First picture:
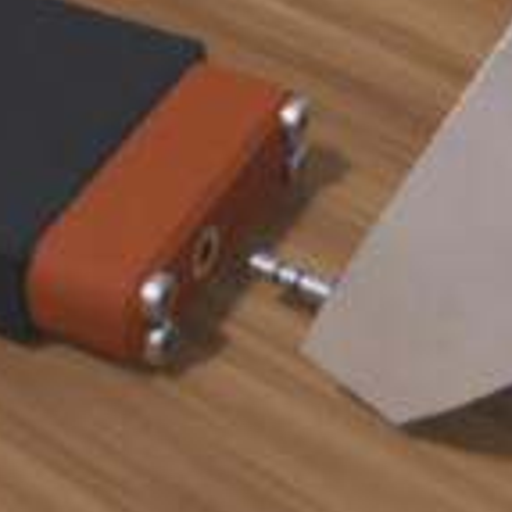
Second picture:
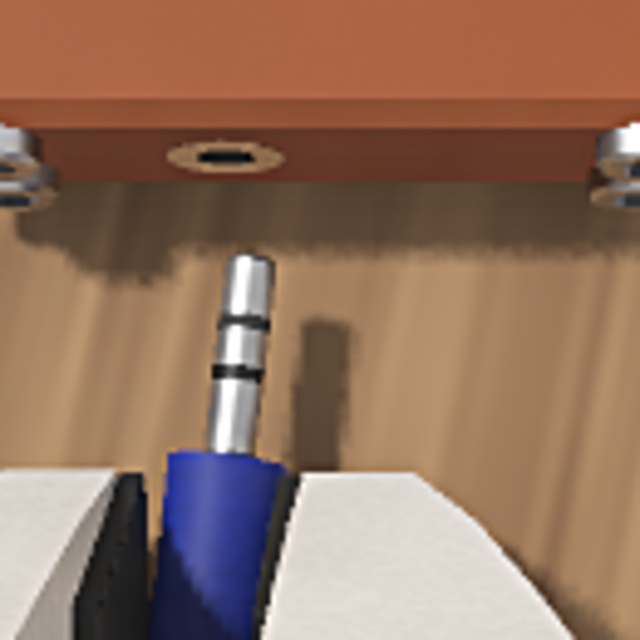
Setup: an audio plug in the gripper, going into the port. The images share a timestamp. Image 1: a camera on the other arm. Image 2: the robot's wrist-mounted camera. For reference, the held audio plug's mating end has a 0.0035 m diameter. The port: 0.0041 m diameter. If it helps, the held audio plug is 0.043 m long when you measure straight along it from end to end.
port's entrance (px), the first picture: (205, 251)
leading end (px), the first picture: (253, 261)
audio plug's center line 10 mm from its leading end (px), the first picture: (312, 286)
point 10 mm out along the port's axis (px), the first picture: (267, 273)
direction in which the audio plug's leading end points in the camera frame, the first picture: [-0.85, -0.39, 0.36]
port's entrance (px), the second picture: (225, 157)
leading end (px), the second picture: (252, 257)
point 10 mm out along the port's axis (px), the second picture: (222, 301)
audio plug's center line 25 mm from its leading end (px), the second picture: (209, 626)
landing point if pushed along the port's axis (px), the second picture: (254, 159)
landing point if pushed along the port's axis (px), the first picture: (211, 247)
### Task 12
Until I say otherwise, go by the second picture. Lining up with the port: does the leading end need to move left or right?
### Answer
left
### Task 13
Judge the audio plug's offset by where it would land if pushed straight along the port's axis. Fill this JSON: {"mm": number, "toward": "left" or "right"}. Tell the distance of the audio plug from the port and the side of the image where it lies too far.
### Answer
{"mm": 2, "toward": "right"}
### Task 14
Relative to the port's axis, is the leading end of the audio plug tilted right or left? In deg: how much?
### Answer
right, 6°
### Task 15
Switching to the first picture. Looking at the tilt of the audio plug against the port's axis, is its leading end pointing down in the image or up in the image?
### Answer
up
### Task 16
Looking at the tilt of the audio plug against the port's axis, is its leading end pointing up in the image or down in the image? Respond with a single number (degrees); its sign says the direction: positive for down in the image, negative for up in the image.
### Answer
-4
